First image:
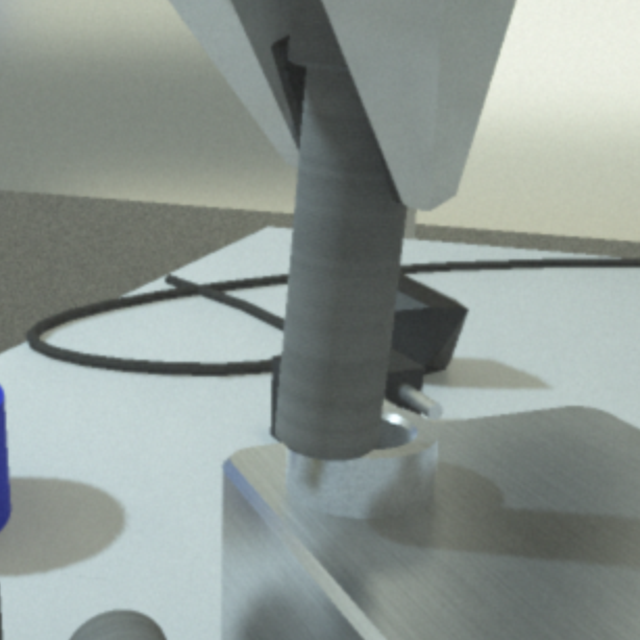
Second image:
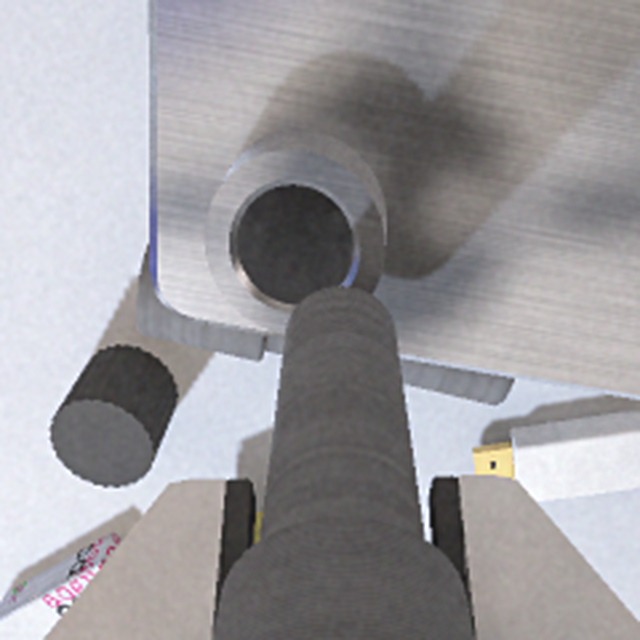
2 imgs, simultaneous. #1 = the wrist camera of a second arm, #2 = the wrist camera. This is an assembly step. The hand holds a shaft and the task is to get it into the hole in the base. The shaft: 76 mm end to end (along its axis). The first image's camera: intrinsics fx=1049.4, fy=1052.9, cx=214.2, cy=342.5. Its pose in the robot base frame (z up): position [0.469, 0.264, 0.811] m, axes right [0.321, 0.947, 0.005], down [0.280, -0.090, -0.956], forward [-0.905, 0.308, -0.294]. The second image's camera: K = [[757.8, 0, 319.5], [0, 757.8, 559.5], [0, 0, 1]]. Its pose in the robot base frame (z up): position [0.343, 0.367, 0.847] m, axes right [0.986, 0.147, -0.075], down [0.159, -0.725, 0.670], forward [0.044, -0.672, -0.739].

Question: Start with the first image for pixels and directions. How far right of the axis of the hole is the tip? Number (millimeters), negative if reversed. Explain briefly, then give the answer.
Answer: Tip at (326, 441), hole at (362, 428)
Gap along the axis ≈ 2.1 mm
Pushed straight in, it lands at (325, 455)
Its miss has a component of 35.6 px left
Scale that way ≈ 6.97 px/mm
Offset = 35.6 / 6.97 = 5.1 mm
Answer: -5.1
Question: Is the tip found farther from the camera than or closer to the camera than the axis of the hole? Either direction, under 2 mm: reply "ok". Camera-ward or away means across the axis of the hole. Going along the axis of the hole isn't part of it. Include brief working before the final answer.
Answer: The first image: tip at (326, 441), hole at (362, 428)
The second image: tip at (340, 338), hole at (294, 250)
Let g be the gap along the axis, d the offset away from the first image's camera, and s the offset to the right in the first image
s ≈ -5.1 mm
In the first image it looks -2.1 mm out along the axis: 0.93 g + 0.37 d + 0.01 s = -2.1
In the second image it looks 8.6 mm across the axis (right is positive): -0.95 d + 0.32 s = 8.6
Solving: g = 2.1 mm, d = -10.8 mm
Answer: Closer
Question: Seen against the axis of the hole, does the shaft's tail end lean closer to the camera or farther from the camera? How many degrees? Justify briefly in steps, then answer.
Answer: Tip at (326, 441)
30 mm back along its center line: (348, 230)
If it were straight, that would be at (334, 228)
The difference has a component of 1.3 px closer to the camera
At about 1.46 px/mm, that's 1.3 / 1.46 = 0.9 mm
Its tail end leans asin(0.9 / 30) = 2° that way, so its tip points farther from the camera
Answer: Closer, 2°
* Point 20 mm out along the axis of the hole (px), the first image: (368, 298)
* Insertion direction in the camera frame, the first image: [-0.01, 0.96, 0.29]
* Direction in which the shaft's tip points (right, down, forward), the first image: [-0.06, 0.94, 0.33]
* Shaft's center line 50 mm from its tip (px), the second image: (342, 605)
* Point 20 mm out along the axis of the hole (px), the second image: (275, 321)
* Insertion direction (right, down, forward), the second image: [0.08, -0.67, 0.74]
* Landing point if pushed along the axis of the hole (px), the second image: (341, 331)
